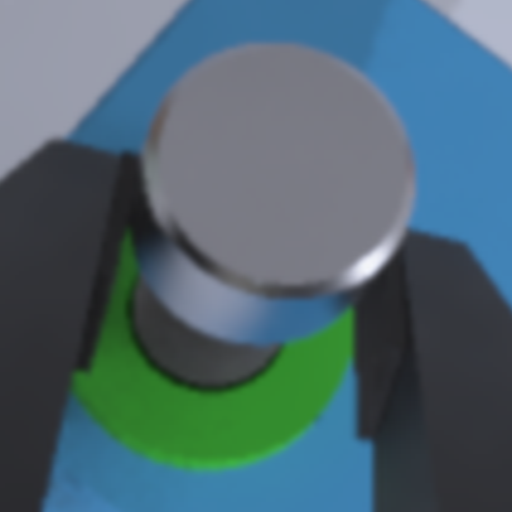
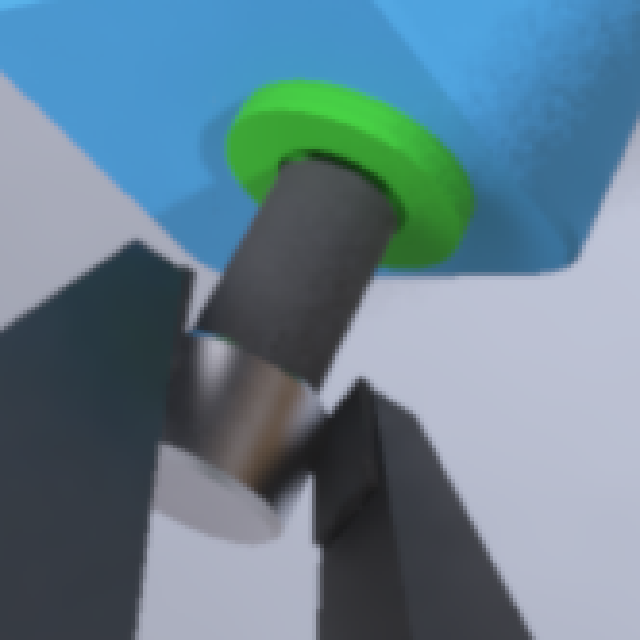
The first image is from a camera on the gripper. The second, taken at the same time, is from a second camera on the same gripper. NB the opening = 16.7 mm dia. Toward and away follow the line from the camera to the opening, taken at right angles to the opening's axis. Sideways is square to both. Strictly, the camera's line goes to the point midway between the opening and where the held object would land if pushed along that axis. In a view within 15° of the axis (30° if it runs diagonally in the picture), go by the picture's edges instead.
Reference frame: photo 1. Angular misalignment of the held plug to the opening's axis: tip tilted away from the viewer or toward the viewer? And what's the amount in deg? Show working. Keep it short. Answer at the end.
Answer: If it were straight, the held plug would be seen about 19° from end-on
It's seen about 19° from end-on
Its back end leans 19 - 19 = 0°
Answer: 0 deg
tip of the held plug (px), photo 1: (210, 309)
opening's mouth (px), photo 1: (208, 312)
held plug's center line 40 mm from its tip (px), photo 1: (281, 168)
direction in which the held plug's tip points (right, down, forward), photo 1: [-0.17, 0.32, 0.93]
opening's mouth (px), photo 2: (341, 194)
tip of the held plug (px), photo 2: (337, 201)
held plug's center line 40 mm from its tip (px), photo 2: (188, 489)
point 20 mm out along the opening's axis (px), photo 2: (270, 331)
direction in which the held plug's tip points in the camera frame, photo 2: [0.42, -0.83, 0.38]
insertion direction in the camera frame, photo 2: [0.42, -0.83, 0.38]
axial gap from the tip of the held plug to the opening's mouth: 1.1 mm
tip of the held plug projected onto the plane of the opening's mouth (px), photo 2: (341, 194)
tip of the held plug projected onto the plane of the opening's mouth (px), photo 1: (208, 312)
